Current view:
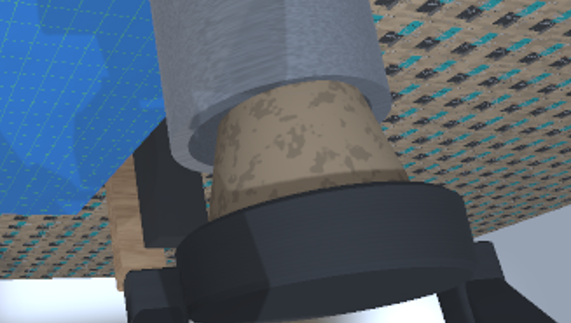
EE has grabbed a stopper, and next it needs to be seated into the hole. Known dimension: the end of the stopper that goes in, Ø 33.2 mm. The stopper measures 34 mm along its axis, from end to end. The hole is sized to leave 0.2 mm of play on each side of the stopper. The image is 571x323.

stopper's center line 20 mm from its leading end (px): [308, 224]
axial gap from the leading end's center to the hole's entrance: 0.1 mm
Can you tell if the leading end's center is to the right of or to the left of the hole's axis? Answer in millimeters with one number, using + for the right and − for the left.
2.4
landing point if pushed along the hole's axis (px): [288, 117]
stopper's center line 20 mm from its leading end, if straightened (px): [308, 224]
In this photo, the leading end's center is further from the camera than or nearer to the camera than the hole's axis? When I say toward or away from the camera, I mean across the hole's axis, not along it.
nearer
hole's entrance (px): [276, 133]
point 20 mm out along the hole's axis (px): [295, 234]
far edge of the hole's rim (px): [283, 163]
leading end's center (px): [288, 117]
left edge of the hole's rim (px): [189, 153]
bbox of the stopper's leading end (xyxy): [218, 80, 362, 148]
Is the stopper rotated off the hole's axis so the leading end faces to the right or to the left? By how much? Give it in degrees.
0.0°
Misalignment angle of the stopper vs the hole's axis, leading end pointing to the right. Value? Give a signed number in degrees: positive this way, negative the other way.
0.0
